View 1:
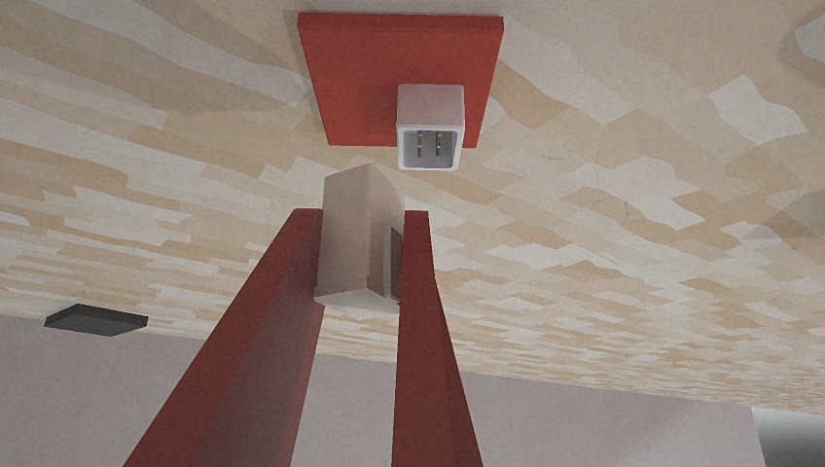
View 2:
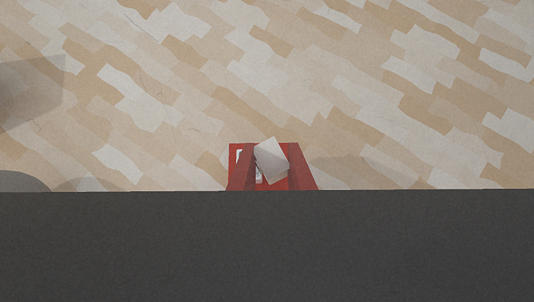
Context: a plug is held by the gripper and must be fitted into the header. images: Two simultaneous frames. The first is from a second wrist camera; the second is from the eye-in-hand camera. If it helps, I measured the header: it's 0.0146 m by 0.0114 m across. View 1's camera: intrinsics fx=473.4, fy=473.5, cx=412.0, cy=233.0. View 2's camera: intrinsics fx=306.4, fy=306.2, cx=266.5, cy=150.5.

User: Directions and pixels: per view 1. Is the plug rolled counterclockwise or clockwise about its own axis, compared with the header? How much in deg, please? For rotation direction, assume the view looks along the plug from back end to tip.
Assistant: 27 degrees counterclockwise

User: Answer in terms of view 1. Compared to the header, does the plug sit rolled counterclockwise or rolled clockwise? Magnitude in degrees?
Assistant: 27 degrees counterclockwise

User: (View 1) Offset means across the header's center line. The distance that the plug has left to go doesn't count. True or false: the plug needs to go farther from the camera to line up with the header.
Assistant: True

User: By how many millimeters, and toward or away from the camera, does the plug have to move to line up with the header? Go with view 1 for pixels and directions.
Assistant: 4.5 mm away from the camera.

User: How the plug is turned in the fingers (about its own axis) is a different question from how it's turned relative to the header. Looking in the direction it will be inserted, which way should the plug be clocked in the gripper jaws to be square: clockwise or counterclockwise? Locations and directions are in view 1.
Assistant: Clockwise

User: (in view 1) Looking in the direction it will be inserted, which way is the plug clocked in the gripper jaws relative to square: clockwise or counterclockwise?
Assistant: Counterclockwise

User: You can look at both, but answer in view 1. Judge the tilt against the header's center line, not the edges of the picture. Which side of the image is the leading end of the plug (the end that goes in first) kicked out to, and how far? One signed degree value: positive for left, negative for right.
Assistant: 2°

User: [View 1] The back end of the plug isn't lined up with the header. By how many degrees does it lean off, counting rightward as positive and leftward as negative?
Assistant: +2°

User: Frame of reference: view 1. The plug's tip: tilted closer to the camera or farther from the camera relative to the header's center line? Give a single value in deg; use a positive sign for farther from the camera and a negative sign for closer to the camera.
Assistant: 2

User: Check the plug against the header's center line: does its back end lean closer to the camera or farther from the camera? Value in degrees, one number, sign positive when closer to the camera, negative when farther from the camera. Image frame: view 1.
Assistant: 2
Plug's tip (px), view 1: (365,186)
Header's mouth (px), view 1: (429,150)
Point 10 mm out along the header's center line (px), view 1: (429,190)
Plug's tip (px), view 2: (272,168)
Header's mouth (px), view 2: (248,164)
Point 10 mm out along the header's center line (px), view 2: (247,159)
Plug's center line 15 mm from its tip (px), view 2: (271,162)
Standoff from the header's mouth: 12.0 mm
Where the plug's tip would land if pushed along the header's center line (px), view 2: (272,172)
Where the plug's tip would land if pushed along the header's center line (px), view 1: (369,136)
